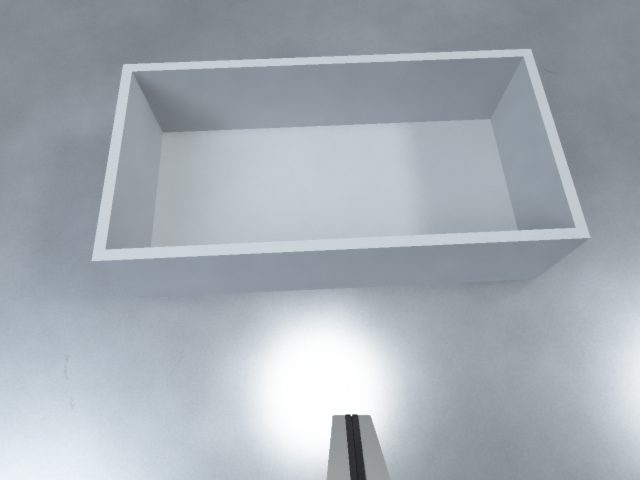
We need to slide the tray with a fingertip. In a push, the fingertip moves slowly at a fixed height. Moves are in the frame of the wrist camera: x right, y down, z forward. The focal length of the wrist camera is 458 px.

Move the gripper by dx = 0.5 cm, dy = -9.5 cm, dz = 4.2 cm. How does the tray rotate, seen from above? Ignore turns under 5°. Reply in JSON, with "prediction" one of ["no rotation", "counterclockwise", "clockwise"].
{"prediction": "counterclockwise"}
